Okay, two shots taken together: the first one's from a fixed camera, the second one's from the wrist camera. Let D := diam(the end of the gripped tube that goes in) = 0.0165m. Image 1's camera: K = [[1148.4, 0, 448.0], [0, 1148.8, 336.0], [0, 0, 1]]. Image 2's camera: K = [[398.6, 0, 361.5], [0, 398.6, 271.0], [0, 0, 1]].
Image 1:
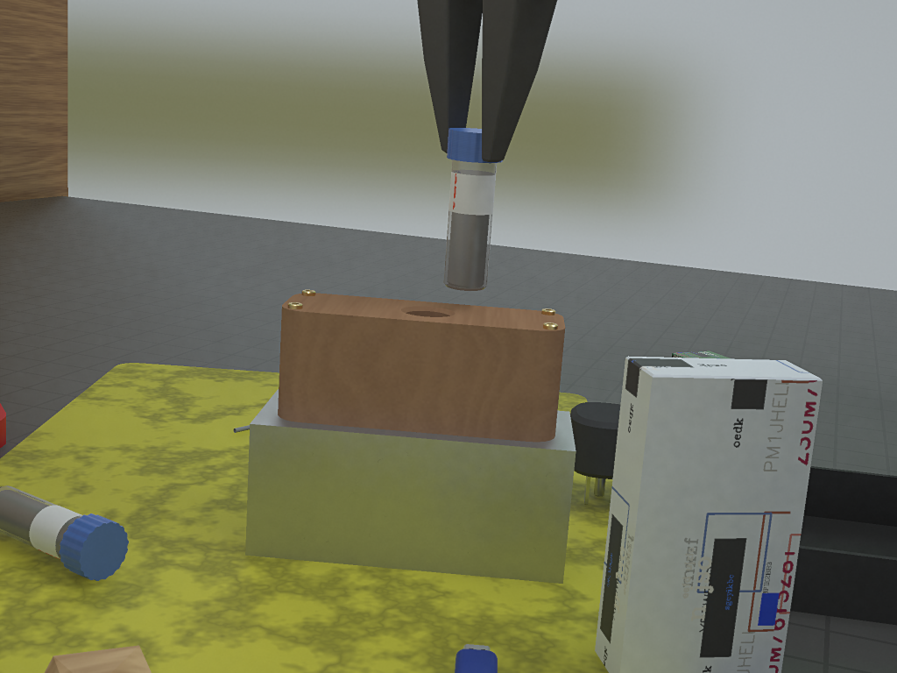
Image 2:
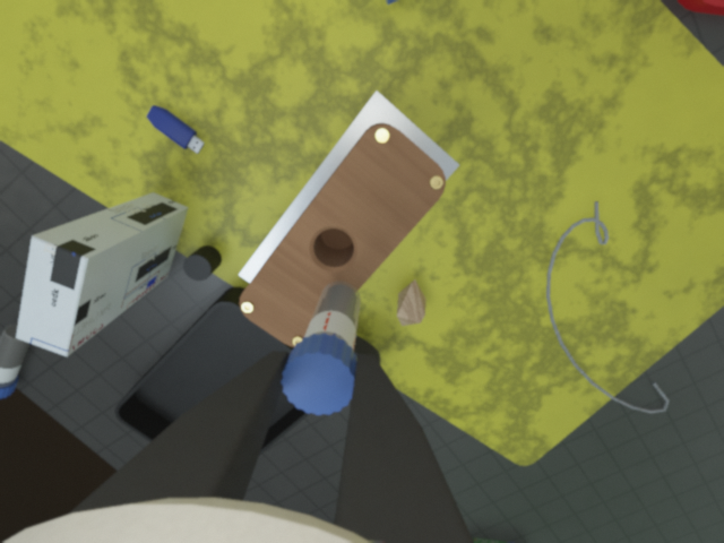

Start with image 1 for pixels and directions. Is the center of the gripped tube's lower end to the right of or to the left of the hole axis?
Right
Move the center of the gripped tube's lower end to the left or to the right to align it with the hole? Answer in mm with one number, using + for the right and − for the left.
-13
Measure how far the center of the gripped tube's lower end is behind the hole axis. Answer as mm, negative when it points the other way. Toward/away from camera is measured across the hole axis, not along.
14
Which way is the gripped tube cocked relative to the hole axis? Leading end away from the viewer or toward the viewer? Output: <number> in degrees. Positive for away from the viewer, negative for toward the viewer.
2
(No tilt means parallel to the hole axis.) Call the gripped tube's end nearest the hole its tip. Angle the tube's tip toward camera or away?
toward
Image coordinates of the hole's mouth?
(428, 311)
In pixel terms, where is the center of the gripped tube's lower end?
(465, 286)
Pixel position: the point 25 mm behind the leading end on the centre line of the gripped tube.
(470, 221)
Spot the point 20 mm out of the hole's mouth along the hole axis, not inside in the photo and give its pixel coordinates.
(431, 257)
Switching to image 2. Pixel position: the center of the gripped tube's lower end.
(340, 298)
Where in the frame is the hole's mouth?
(333, 249)
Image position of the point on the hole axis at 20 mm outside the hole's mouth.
(328, 266)
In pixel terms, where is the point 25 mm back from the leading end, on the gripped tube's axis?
(333, 327)
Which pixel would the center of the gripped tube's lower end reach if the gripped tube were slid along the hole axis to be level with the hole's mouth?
(342, 290)
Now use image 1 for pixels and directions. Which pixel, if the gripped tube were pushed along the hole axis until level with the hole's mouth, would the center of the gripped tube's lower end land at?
(463, 307)
